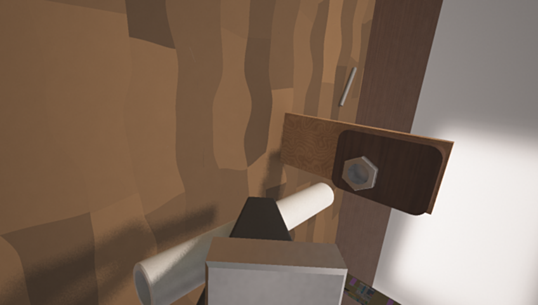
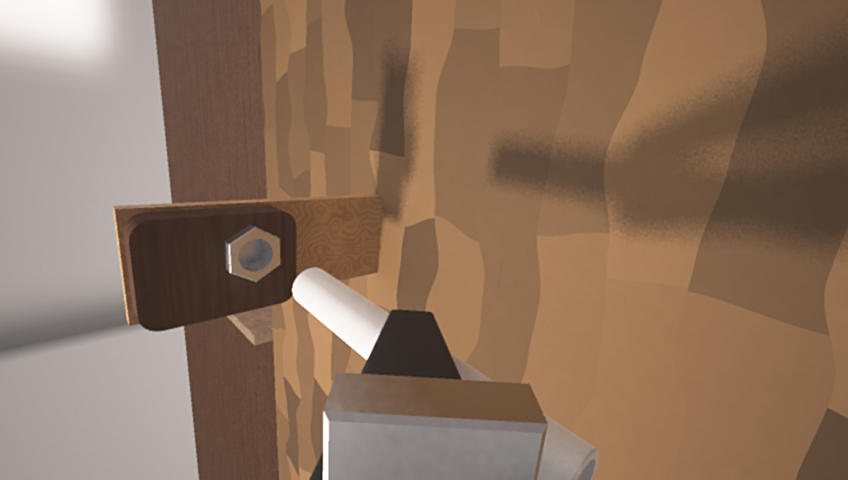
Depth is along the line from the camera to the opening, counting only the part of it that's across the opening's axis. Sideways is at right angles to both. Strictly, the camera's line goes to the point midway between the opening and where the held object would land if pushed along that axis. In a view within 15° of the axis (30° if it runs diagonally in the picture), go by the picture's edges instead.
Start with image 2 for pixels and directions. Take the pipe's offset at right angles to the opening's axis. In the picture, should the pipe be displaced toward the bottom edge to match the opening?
Yes
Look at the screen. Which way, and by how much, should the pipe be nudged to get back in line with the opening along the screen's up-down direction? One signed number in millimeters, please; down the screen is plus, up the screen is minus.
+2 mm
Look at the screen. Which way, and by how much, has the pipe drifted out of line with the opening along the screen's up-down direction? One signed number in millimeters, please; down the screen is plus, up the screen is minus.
-2 mm
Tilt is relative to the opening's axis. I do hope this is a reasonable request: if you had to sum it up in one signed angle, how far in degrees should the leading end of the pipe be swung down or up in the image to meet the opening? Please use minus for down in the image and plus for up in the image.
-2°
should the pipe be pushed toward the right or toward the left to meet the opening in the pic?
toward the left
